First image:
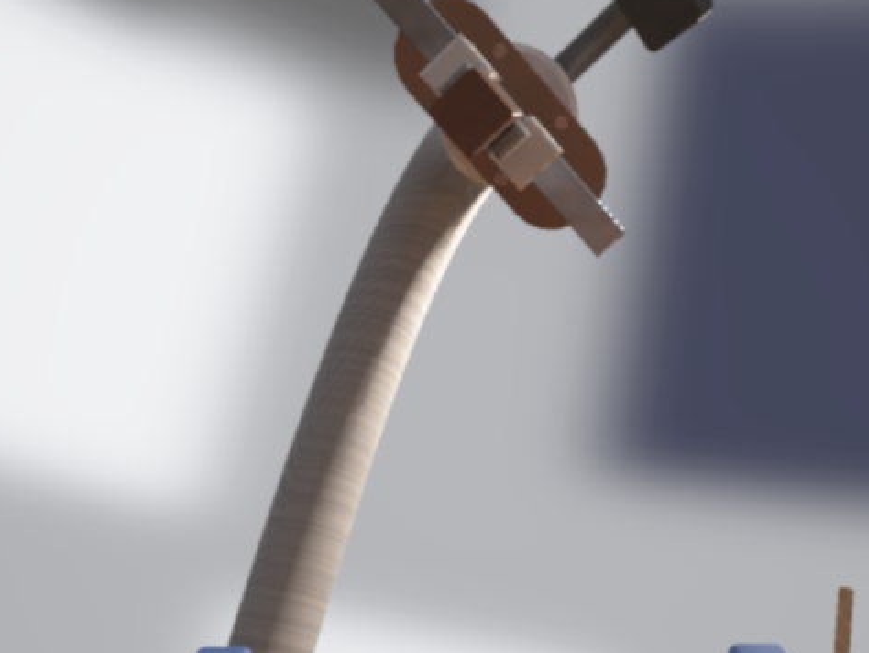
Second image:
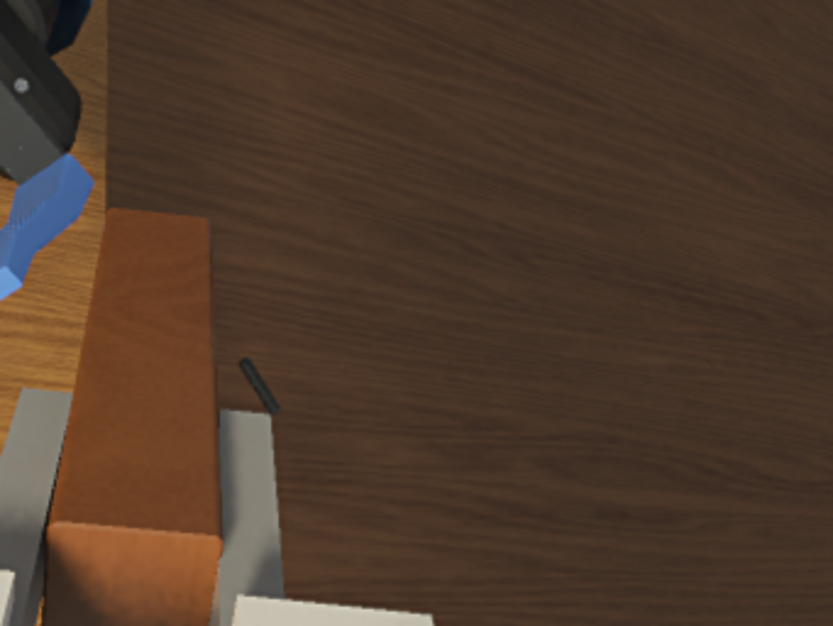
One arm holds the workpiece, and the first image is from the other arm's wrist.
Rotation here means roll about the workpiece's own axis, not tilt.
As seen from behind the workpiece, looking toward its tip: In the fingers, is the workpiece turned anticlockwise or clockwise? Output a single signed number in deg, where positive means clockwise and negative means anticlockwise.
0
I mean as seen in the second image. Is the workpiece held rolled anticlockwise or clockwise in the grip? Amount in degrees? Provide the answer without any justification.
0°
